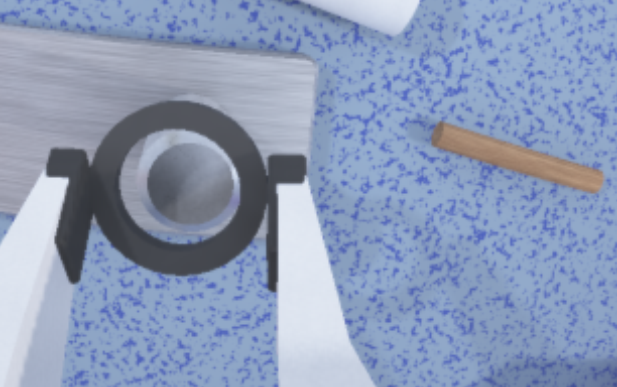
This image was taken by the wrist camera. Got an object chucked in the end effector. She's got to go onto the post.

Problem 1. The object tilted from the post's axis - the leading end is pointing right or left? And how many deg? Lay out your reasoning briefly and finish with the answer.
Leading end at (180, 185)
10 mm back along its center line: (172, 198)
If it were straight, that would be at (179, 203)
The difference has a component of 7.2 px left
At about 6.74 px/mm, that's 7.2 / 6.74 = 1.1 mm
Its rear end leans asin(1.1 / 10) = 6° that way, so its leading end points right
Final answer: 6° right

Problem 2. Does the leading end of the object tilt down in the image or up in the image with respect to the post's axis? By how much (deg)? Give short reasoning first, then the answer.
Leading end at (180, 185)
10 mm back along its center line: (172, 198)
If it were straight, that would be at (179, 203)
The difference has a component of 4.1 px up in the image
At about 6.33 px/mm, that's 4.1 / 6.33 = 0.6 mm
Its rear end leans asin(0.6 / 10) = 3° that way, so its leading end points down in the image
Final answer: 3° down

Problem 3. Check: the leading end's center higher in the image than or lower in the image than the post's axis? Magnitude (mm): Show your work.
Leading end at (180, 185), post at (190, 184)
Gap along the axis ≈ 9.8 mm
Pushed straight on, it lands at (181, 171)
Its miss has a component of 13.4 px up in the image
Scale that way ≈ 5.46 px/mm
Offset = 13.4 / 5.46 = 2.5 mm
Final answer: 2.5 mm higher

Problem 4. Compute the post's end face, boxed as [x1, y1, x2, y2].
[147, 143, 233, 224]

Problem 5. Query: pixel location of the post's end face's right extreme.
(233, 184)

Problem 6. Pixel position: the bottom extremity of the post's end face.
(191, 225)

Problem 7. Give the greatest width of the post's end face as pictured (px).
87

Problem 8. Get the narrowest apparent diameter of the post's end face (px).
81

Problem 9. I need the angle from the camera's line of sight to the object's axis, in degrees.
14
